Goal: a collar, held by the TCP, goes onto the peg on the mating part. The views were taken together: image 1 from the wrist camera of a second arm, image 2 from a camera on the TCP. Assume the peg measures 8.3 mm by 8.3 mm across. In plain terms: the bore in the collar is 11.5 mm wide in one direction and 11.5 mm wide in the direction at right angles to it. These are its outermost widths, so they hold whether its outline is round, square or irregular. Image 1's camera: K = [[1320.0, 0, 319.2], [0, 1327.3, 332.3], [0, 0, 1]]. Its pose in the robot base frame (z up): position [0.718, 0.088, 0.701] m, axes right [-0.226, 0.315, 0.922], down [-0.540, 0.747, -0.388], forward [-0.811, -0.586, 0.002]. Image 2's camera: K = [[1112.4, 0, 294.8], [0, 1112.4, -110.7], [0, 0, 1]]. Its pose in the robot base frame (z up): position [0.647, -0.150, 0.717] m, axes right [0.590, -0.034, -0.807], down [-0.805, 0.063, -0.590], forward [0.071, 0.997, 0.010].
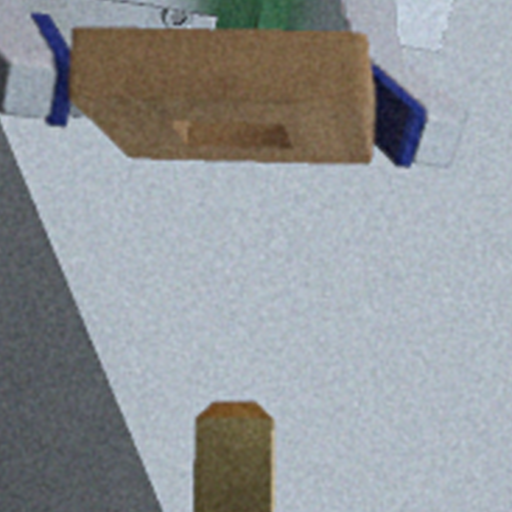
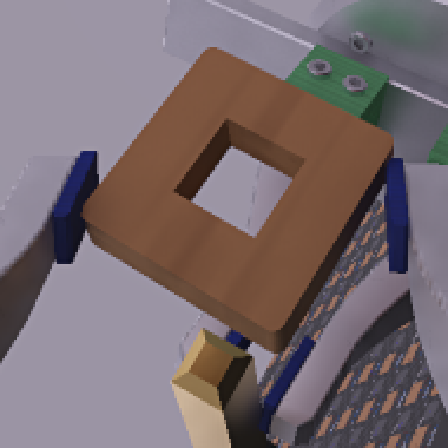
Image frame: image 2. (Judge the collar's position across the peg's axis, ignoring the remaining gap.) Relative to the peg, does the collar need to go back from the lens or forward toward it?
Forward toward the lens, 9.3 mm.
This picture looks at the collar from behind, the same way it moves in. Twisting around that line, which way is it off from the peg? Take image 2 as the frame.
Clockwise.
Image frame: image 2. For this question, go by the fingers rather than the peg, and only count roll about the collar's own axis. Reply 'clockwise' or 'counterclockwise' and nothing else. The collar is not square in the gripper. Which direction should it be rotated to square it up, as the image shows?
counterclockwise
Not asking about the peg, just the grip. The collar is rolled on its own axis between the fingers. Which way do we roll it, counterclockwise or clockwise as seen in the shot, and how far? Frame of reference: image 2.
Counterclockwise, 29.2°
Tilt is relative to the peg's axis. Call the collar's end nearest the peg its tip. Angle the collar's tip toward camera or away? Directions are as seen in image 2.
away
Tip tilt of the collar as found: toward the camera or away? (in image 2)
As found, the tip is tilted 2.1° toward the camera.
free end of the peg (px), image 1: (236, 401)
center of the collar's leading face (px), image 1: (233, 135)
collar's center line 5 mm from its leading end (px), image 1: (235, 87)
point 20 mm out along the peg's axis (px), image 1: (240, 221)
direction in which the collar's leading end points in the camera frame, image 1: [-0.04, 1.00, -0.07]
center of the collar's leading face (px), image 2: (244, 202)
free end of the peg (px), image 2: (211, 364)
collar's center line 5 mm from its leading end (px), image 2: (241, 182)
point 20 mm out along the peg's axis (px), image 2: (197, 310)
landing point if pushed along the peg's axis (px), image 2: (255, 284)
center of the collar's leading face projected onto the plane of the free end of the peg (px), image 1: (228, 396)
